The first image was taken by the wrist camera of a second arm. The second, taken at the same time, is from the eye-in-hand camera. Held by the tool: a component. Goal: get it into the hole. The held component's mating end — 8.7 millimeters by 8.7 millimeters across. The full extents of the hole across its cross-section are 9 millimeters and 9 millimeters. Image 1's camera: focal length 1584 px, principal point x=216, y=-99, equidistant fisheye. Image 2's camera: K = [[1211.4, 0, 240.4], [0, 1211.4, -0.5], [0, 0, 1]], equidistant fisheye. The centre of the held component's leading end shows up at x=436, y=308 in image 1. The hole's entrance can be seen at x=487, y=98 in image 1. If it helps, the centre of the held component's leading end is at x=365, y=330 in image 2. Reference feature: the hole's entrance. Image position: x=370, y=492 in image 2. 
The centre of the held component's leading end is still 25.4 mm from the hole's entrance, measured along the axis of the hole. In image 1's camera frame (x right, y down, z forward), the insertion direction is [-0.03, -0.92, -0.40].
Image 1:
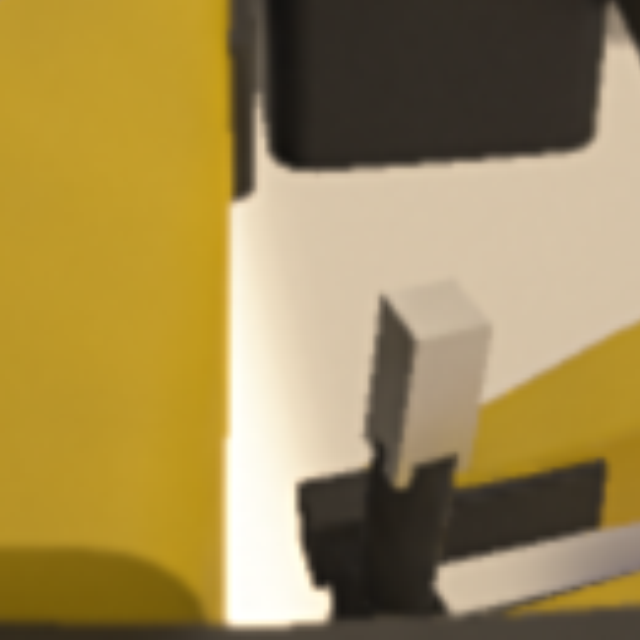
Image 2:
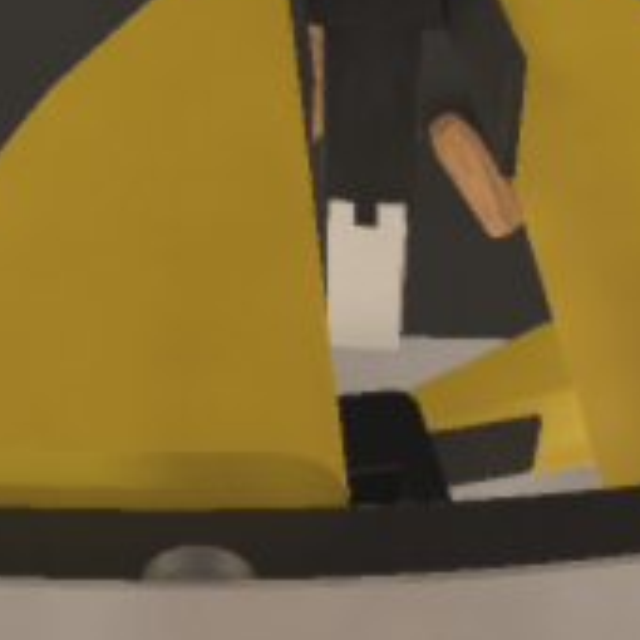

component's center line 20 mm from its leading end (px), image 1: x=415, y=451
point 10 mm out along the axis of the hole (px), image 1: x=482, y=186
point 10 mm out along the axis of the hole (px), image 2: x=373, y=439
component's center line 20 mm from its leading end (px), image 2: x=369, y=188
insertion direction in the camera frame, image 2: [0.02, 0.93, 0.37]
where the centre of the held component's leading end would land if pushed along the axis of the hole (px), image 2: x=358, y=475
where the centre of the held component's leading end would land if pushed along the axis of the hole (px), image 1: x=447, y=95
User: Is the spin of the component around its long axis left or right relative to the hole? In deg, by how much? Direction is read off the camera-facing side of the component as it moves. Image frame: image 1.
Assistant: 16.0 degrees right
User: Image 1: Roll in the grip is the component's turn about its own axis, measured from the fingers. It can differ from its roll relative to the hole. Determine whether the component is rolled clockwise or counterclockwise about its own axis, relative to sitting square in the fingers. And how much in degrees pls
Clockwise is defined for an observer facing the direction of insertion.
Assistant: 10.4 degrees clockwise
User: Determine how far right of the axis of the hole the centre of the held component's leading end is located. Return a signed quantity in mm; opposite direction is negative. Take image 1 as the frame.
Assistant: -3.7
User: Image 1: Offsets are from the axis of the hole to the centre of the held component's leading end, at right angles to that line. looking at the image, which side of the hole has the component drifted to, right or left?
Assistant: left
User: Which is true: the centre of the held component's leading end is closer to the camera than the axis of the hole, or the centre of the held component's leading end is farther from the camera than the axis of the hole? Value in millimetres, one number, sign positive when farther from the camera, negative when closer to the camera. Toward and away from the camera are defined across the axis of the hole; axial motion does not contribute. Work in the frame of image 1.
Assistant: +0.1
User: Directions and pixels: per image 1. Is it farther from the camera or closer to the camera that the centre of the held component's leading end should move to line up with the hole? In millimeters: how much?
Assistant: 0.1 mm closer
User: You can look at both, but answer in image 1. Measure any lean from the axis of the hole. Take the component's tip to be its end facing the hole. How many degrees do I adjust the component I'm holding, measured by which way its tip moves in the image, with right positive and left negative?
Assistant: -3.7°
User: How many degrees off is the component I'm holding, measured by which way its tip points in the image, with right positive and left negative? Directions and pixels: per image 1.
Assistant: 3.7°
